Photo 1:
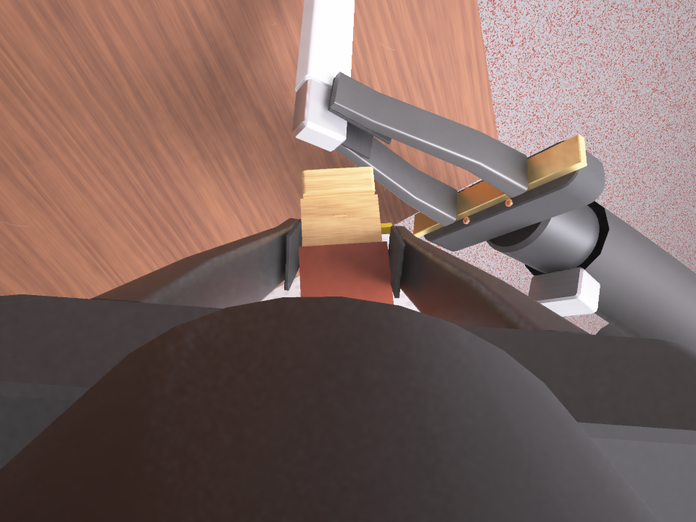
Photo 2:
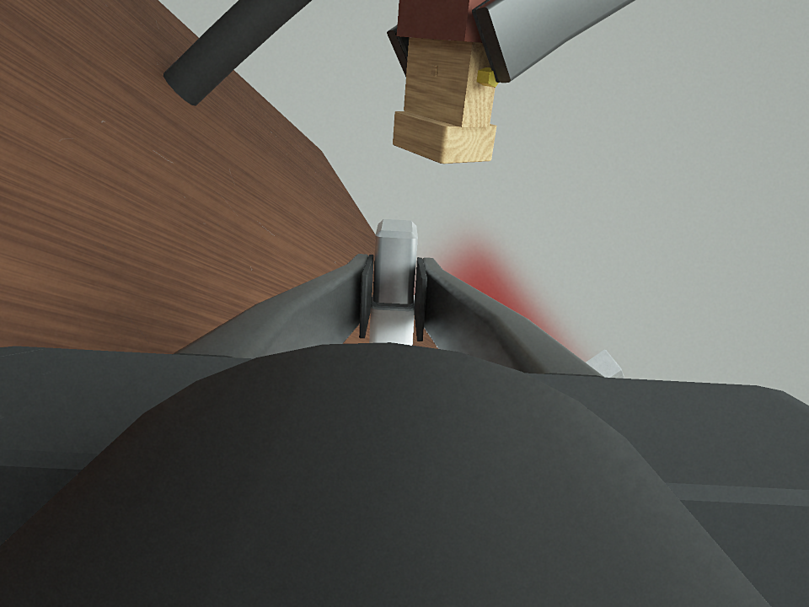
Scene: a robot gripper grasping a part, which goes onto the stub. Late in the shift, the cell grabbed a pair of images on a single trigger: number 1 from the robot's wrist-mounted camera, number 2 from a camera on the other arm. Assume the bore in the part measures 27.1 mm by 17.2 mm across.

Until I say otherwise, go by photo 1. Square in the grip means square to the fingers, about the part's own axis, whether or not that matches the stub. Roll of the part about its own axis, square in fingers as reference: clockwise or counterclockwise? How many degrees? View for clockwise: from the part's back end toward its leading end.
0.0 degrees
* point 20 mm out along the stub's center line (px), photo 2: (400, 170)
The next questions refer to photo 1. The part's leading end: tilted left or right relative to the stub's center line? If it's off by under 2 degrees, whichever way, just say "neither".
left
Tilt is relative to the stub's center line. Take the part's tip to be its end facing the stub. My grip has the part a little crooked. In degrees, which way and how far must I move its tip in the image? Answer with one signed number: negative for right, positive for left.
-7.0°
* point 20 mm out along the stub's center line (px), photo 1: (316, 174)
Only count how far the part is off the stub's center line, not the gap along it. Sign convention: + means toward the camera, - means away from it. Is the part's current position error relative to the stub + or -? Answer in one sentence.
The error is +.
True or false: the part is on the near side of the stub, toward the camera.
True
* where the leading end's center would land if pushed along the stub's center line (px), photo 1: (340, 129)
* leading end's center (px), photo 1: (337, 179)
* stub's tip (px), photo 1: (318, 139)
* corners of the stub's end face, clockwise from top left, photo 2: (383, 218), (411, 220), (412, 232), (381, 230)
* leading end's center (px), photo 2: (440, 152)
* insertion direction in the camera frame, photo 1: [0.05, -0.94, 0.34]
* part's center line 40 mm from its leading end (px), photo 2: (454, 22)
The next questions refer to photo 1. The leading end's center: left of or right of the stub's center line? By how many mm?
right, 10.2 mm
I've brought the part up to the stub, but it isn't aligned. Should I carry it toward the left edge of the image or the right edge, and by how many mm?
The left edge, 10.2 mm
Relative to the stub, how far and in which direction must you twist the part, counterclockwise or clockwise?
Twist it 32.1° clockwise.
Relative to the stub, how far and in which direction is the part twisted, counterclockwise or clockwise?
It's twisted 32.1° counterclockwise.
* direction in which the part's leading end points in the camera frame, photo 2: [-0.08, 0.89, 0.45]
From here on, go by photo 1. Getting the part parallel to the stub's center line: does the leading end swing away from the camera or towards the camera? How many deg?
away, 2.4 degrees
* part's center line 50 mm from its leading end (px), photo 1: (345, 284)
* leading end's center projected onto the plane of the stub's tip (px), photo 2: (434, 229)
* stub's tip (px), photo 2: (397, 225)
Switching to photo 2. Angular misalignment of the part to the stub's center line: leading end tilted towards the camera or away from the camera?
away
